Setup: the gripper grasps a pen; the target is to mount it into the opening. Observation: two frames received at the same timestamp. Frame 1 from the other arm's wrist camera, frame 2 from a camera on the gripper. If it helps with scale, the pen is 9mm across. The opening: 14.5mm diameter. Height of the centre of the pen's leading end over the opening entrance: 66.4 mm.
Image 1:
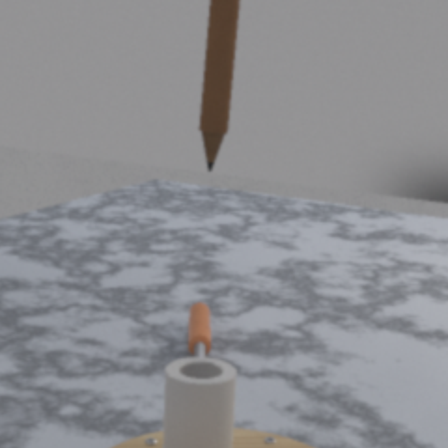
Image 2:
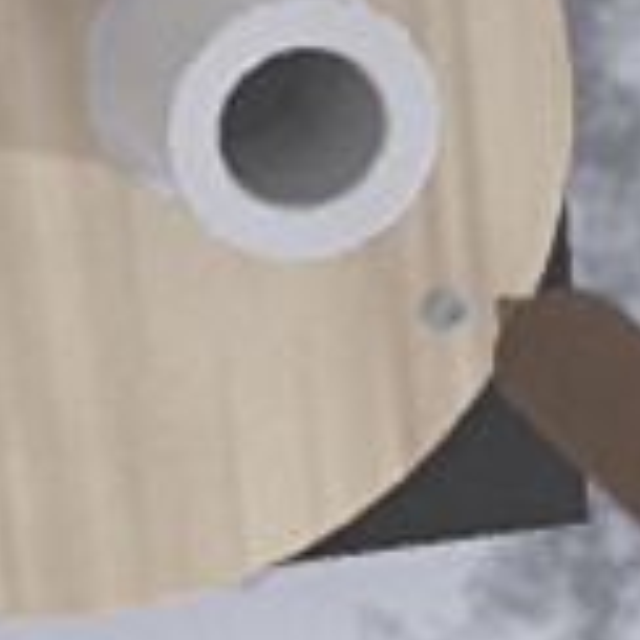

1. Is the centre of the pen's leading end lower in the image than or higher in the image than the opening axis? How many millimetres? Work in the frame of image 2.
lower, 0.1 mm
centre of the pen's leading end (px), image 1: (209, 171)
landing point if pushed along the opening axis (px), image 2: (301, 129)
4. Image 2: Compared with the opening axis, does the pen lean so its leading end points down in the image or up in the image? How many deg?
up, 2°
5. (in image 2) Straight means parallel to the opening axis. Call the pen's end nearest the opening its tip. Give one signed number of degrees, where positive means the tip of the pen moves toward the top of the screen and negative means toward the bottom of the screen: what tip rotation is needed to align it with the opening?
-2
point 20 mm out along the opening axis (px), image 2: (352, 172)
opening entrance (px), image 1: (201, 369)
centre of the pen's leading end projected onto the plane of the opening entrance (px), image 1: (201, 369)
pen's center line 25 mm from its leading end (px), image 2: (629, 411)
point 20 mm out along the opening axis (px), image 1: (203, 312)
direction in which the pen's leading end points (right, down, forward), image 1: [-0.10, 0.97, 0.23]
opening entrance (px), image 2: (301, 129)
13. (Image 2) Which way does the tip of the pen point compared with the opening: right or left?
Left
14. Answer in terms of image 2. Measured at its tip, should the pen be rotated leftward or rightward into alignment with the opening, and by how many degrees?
Rightward, 3°
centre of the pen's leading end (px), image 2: (502, 301)
